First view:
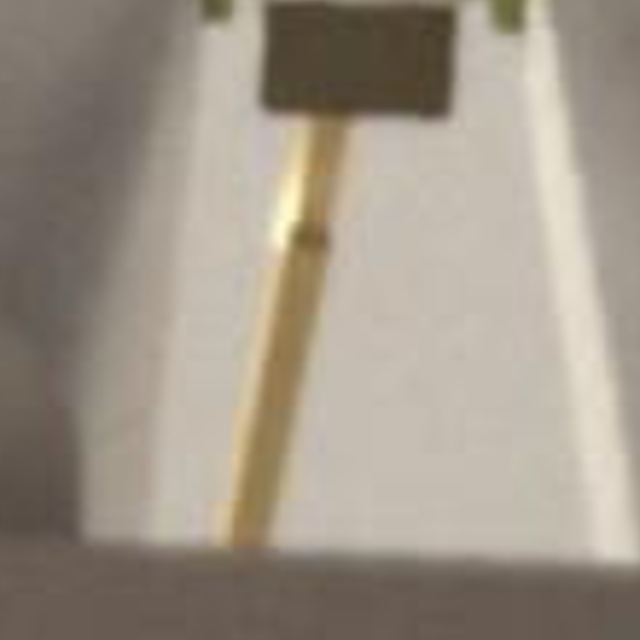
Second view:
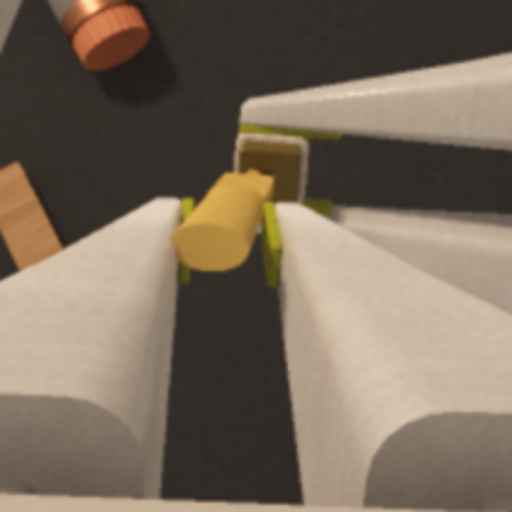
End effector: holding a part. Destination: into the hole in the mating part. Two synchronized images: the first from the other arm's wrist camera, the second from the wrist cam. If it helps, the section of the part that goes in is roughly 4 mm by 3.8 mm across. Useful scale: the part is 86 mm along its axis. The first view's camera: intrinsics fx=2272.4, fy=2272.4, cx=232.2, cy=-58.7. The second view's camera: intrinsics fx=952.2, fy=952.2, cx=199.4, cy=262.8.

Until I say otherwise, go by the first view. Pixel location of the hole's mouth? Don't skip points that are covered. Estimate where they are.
x=353, y=80
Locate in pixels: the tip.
x=329, y=119
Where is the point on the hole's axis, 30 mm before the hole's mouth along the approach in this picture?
x=338, y=436
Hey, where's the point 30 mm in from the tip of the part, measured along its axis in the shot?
x=259, y=457
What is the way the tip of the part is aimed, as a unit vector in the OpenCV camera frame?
[0.17, -0.92, -0.34]
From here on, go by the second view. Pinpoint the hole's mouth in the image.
x=267, y=180
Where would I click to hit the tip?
x=252, y=178
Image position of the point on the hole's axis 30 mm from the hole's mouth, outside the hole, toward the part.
x=257, y=219
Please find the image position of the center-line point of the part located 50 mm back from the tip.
x=232, y=210
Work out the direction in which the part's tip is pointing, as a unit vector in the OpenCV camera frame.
[0.12, -0.20, 0.97]
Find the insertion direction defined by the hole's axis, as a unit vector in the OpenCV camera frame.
[0.13, -0.34, 0.93]
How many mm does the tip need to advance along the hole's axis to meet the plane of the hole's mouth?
4.6 mm
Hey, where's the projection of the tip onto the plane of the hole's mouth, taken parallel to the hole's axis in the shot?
x=254, y=172
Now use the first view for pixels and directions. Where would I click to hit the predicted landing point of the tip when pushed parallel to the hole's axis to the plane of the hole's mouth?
x=331, y=62
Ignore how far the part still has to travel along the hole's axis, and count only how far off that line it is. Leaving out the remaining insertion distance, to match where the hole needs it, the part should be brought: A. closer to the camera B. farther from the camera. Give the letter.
A
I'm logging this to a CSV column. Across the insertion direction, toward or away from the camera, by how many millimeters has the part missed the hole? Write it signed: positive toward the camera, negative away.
-3.2
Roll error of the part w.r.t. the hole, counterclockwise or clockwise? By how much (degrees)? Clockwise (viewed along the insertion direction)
Can't tell exactly from this view: probably between 10° clockwise and 23° counterclockwise. I'd look again from closer, or from another side.
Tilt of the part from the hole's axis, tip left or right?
right
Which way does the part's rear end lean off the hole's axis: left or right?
left
